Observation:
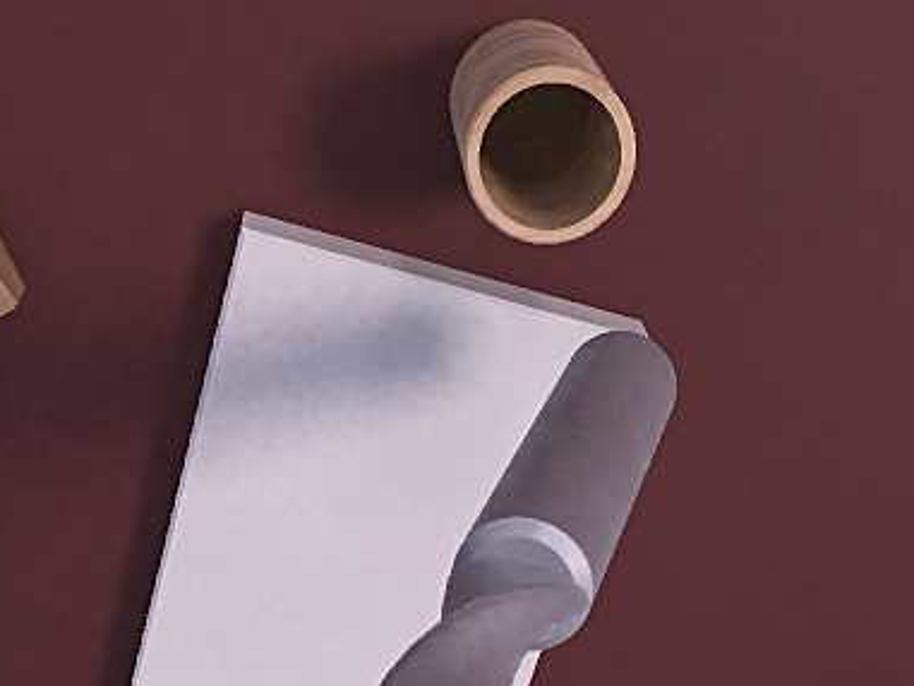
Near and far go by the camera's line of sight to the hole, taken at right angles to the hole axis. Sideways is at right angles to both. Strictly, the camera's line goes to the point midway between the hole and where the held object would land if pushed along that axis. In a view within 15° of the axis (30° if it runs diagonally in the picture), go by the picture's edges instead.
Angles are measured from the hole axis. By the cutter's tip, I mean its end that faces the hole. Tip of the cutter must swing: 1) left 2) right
1
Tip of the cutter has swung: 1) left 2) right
2
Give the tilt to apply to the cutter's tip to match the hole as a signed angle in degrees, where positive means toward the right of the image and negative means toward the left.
-14°
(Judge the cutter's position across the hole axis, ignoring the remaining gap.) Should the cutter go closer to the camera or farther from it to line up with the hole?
Closer
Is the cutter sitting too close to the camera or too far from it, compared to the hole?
Too far
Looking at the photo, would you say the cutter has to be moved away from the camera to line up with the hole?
No
